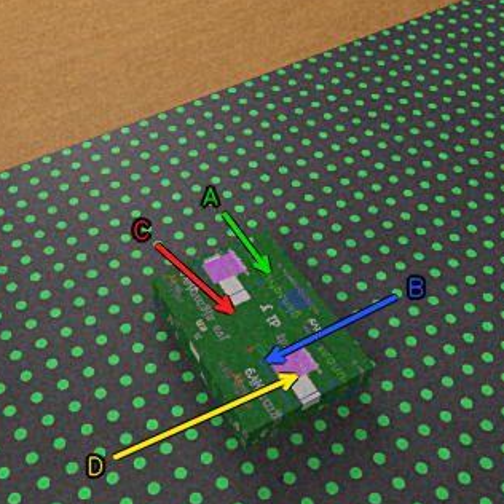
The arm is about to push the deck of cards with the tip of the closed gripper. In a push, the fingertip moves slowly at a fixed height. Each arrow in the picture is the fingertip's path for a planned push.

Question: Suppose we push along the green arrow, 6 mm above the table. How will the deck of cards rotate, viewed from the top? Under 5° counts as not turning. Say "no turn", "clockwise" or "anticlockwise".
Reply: clockwise
